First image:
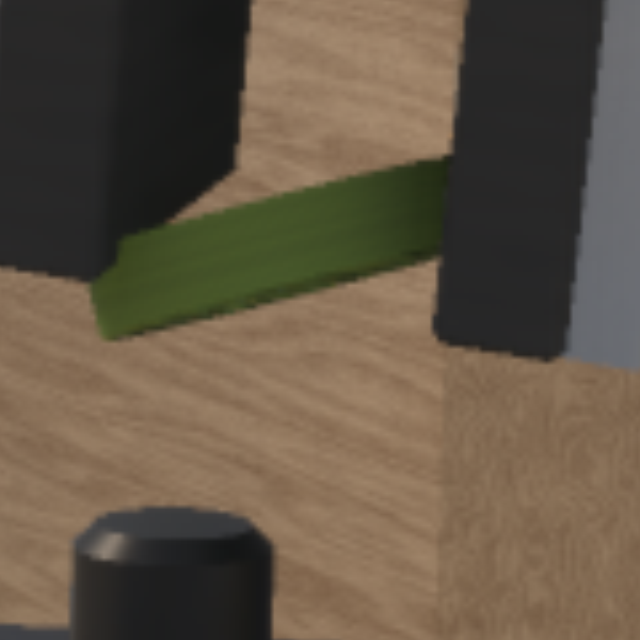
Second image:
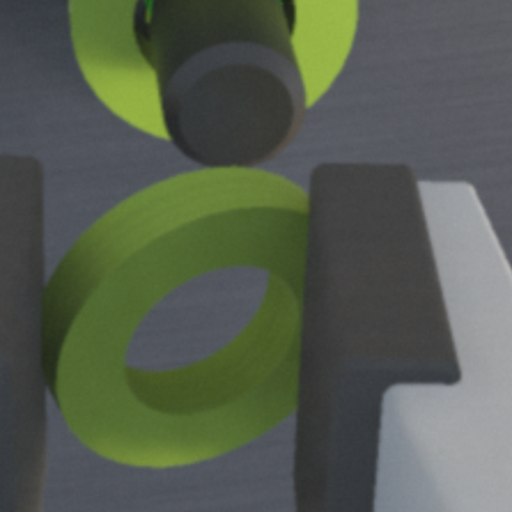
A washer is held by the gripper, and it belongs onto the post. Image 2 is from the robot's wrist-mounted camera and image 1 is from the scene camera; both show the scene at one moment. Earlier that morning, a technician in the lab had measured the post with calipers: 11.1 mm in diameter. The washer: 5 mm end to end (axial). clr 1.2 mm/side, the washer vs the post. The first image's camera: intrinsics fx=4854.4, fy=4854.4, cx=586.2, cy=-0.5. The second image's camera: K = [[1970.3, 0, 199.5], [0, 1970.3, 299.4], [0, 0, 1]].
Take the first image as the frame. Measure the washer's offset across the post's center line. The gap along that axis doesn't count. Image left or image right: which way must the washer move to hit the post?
Image left
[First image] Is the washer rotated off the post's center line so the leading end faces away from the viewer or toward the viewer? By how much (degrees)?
Toward, 10.7°
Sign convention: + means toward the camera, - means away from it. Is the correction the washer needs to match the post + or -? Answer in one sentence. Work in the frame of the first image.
The correction is +.
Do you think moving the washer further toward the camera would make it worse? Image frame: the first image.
No
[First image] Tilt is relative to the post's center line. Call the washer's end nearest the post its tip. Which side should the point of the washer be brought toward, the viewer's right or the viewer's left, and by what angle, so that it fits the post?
The viewer's left, 16.0°
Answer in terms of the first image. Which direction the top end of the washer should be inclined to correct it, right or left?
It should be inclined to the right.
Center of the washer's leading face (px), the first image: [306, 289]
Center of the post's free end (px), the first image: [174, 523]
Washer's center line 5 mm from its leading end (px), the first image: [284, 203]
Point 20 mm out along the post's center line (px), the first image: [184, 161]
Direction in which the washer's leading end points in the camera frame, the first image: [0.25, 0.97, -0.07]
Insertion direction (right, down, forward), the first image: [-0.04, 0.99, 0.10]
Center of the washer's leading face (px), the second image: [184, 299]
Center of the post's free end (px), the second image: [236, 115]
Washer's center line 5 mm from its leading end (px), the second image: [212, 342]
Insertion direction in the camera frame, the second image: [-0.10, -0.57, 0.81]
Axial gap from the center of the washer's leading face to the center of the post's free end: 12.0 mm
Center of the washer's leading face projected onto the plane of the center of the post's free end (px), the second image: [170, 210]
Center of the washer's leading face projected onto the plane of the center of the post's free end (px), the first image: [299, 501]
